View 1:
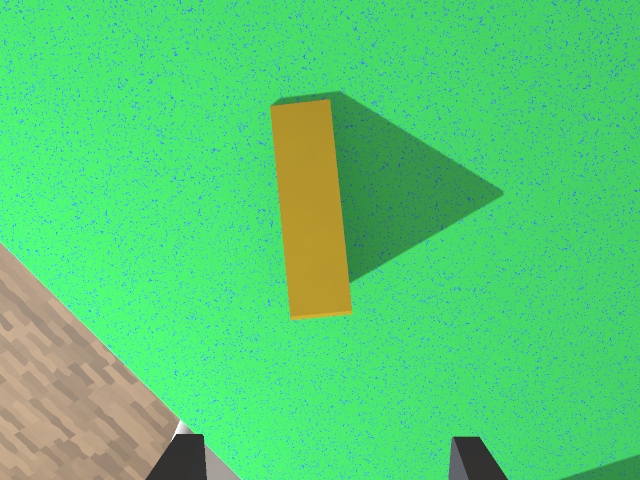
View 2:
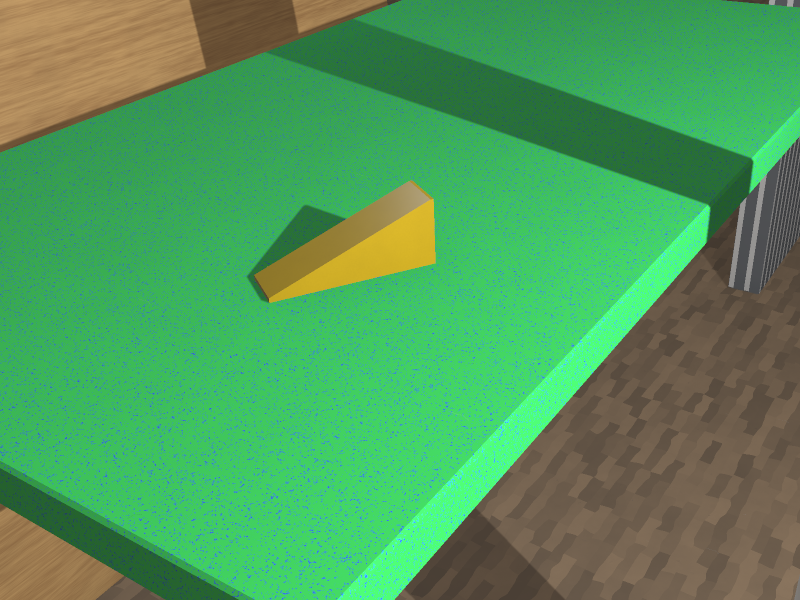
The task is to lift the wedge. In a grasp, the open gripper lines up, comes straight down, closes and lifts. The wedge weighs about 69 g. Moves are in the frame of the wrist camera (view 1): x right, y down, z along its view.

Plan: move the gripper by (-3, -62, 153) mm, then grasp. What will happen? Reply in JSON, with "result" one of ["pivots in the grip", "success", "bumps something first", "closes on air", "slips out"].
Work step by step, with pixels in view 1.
Open fingertips: (257, 231) and (377, 232)
Their height above the table: 16 mm
Way in: clear.
The fingers overlap it by 17 mm from their tips.
Width at the pads: 32 mm
Once gripped, the pads press on it about 5° from head-on.
Weight: about 69 g
Center of mass: (314, 232), 1 mm horizontally from the middle of where it's gripped
The pads can hold that.
Answer: {"result": "success"}

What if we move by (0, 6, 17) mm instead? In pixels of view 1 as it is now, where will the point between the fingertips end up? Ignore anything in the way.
(326, 456)

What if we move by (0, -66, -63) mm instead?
(332, 182)

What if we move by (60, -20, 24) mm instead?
(523, 363)

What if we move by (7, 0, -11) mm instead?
(357, 477)

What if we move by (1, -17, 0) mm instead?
(329, 393)

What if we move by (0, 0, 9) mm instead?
(326, 446)

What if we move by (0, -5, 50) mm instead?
(325, 387)
